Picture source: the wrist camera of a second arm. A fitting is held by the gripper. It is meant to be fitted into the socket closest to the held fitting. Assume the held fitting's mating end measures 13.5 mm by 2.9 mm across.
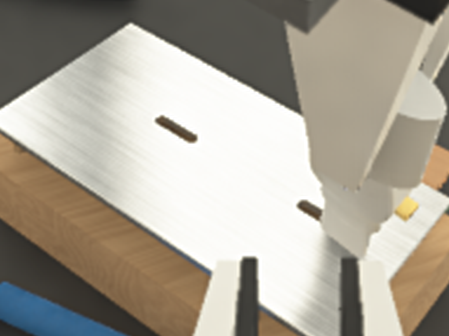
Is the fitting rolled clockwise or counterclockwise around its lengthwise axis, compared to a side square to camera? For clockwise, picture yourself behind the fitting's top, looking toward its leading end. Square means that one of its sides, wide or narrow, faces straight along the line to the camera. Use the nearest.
clockwise

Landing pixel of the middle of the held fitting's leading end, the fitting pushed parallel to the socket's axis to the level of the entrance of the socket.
(342, 242)

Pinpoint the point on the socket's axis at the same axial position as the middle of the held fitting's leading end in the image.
(322, 213)

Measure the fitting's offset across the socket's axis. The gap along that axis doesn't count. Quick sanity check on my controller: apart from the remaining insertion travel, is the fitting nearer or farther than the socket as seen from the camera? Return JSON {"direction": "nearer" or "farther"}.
{"direction": "nearer"}

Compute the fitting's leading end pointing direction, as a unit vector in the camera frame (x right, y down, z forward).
[-0.05, 0.59, 0.81]

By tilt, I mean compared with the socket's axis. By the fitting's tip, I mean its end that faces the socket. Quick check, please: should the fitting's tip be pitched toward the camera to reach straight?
Yes

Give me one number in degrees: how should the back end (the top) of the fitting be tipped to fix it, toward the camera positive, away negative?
-12.0°

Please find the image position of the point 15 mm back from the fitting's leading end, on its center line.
(349, 210)

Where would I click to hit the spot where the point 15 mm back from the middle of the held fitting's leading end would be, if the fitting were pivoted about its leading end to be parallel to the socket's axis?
(349, 198)

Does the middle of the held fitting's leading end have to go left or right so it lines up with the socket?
left

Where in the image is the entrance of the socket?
(321, 216)

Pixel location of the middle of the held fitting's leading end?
(342, 239)

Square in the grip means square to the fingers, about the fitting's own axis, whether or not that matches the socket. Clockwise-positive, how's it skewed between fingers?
+5.1°

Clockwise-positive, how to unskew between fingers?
-5.1°

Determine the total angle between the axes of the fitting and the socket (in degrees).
12.0°
